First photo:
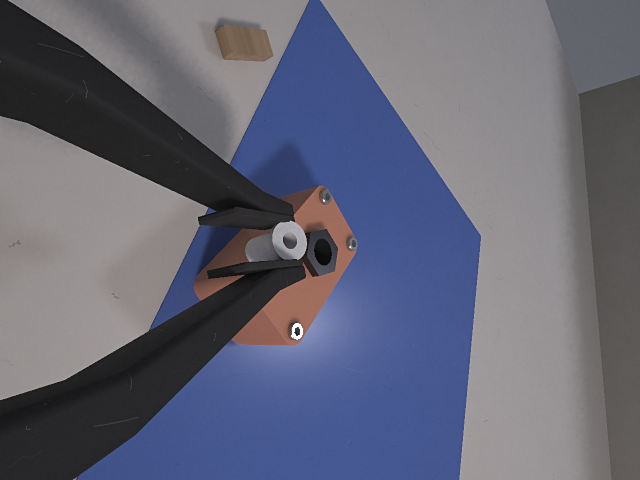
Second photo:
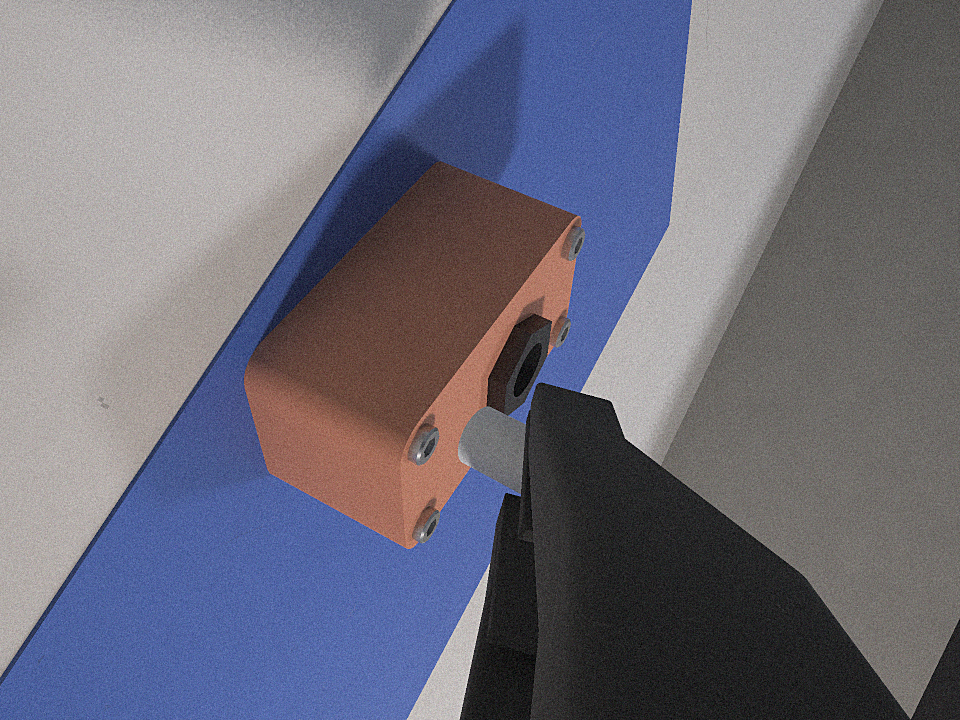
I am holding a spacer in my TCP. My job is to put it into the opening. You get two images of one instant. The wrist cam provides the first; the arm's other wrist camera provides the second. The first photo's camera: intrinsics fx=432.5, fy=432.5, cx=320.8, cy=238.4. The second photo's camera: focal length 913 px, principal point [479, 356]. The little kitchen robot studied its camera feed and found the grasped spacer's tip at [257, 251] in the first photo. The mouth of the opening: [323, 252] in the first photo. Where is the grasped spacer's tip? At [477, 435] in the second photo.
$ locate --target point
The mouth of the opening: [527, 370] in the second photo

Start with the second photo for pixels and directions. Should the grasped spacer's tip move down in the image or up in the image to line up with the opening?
up
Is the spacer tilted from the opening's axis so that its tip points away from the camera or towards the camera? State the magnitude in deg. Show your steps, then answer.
If it were straight, the spacer would be seen about 75° from end-on
It's seen about 63° from end-on
Its back end leans 75 - 63 = 12° towards the camera, so its tip points away from the camera
Answer: away, 12 degrees
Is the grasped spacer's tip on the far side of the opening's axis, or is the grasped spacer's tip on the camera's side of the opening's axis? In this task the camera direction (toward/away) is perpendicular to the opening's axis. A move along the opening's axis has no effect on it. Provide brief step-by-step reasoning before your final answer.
The second photo: tip at [477, 435], opening at [527, 370]
The first photo: tip at [257, 251], opening at [323, 252]
Let g be the gap along the axis, d the offset away from the second photo's camera, and s the offset downward in the second photo
s ≈ 13.2 mm
In the second photo it looks -2.8 mm out along the axis: 0.97 g + 0.24 d - 0.01 s = -2.8
In the first photo it looks -21.1 mm out along the axis: 0.78 g + 0.58 d - 0.24 s = -21.1
Solving: g = 7.3 mm, d = -40.8 mm
Answer: camera's side
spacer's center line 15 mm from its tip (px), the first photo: [283, 243]
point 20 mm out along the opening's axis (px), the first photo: [363, 245]
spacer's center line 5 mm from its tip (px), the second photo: [504, 449]
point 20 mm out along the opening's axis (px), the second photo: [623, 414]
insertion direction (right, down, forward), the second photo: [-0.87, -0.40, 0.30]
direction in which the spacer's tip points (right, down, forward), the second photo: [-0.79, -0.37, 0.48]
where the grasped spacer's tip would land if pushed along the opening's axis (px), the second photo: [433, 413]
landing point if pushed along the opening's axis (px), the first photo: [242, 254]
